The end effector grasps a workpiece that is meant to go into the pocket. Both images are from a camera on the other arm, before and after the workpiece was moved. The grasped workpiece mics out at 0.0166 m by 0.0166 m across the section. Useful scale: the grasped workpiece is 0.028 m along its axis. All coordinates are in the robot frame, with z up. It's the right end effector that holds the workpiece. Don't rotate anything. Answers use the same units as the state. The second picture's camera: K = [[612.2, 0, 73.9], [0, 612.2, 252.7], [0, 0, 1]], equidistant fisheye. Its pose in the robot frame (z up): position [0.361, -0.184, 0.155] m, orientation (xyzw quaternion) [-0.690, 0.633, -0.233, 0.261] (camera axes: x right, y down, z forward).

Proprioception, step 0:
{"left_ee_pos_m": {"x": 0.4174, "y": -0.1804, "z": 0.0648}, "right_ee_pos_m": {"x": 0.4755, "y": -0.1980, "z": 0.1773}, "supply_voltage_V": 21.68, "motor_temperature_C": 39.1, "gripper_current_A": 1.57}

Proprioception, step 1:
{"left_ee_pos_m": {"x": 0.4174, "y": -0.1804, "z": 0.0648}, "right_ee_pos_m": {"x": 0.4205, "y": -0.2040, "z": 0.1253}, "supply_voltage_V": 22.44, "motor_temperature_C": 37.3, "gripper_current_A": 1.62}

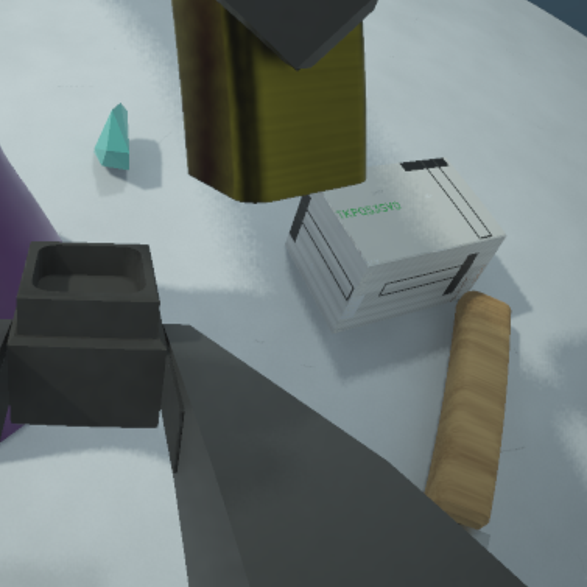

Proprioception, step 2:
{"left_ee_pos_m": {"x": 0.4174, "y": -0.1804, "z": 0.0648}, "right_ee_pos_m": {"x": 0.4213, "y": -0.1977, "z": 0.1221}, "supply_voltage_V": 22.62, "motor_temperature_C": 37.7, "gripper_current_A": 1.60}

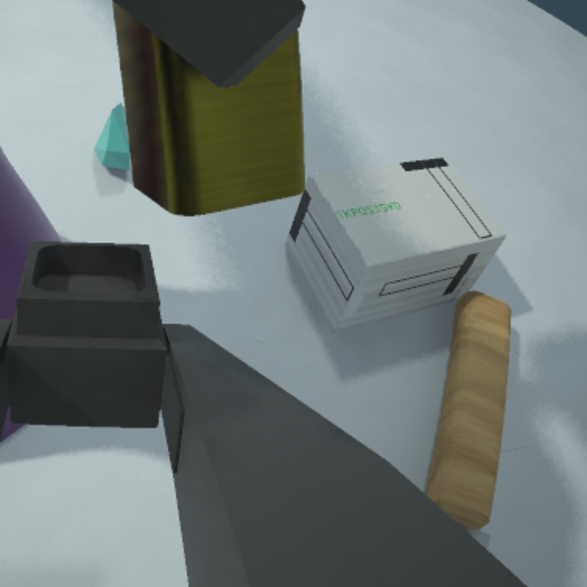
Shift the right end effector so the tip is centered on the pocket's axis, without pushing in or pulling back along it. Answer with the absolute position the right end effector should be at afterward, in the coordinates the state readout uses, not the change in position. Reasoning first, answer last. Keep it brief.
Now at {"x": 0.4213, "y": -0.1977, "z": 0.1221}
Move by {"x": 0.0190, "y": 0.0156, "z": -0.0091}
x: 0.4213 + 0.0190 = 0.4403
y: -0.1977 + 0.0156 = -0.1821
z: 0.1221 - 0.0091 = 0.1130
So: {"x": 0.4403, "y": -0.1821, "z": 0.1130}
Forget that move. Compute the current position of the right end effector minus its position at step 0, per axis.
{"x": -0.0542, "y": 0.0003, "z": -0.0552}
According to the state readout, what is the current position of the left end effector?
{"x": 0.4174, "y": -0.1804, "z": 0.0648}
